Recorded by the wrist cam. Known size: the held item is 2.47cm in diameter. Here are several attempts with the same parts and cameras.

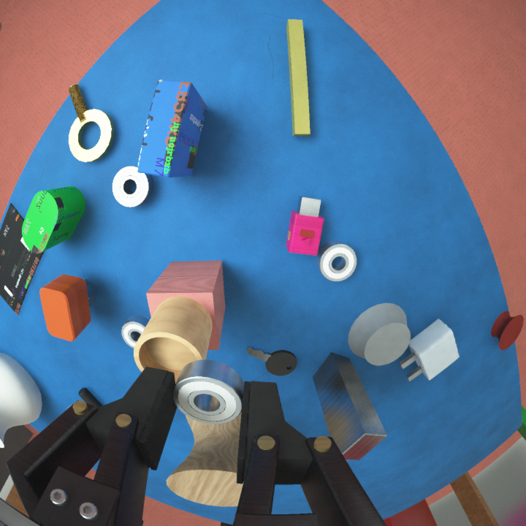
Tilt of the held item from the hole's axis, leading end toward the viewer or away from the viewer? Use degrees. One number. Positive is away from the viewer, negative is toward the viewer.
+0.3
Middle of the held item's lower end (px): [211, 385]
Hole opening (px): [167, 362]
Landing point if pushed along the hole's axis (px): [213, 368]

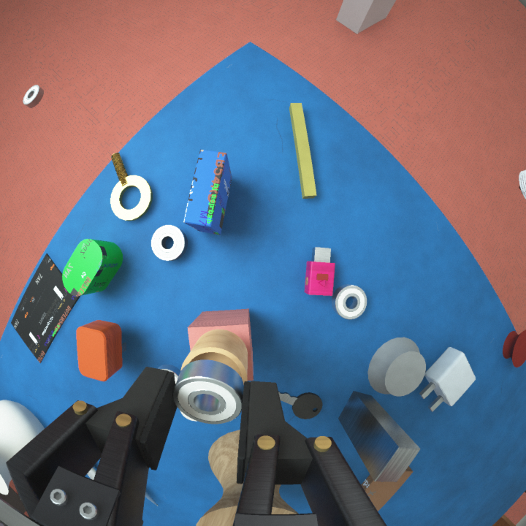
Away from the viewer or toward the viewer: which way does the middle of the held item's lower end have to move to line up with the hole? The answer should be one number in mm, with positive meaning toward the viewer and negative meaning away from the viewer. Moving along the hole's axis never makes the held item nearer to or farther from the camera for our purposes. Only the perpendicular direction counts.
-6.0
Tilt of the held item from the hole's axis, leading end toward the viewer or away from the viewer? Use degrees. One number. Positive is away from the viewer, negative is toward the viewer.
-17.2
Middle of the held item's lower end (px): [211, 385]
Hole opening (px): [213, 378]
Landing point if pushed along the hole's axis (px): [216, 367]
